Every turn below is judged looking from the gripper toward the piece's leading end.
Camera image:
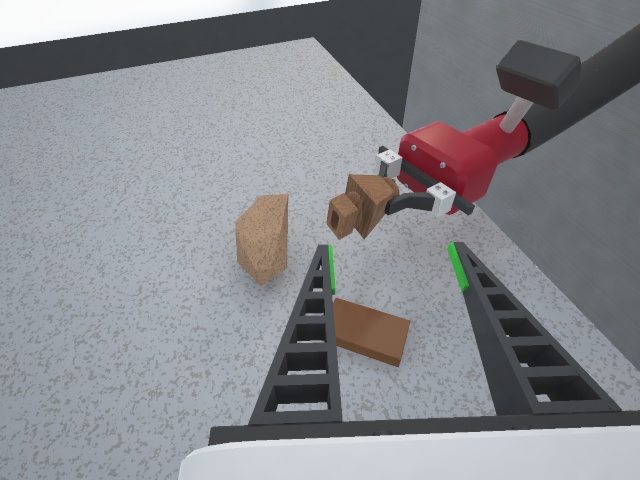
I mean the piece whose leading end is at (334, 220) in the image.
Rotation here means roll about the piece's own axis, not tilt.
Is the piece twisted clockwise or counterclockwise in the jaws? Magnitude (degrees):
14° counterclockwise

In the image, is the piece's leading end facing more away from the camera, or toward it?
toward
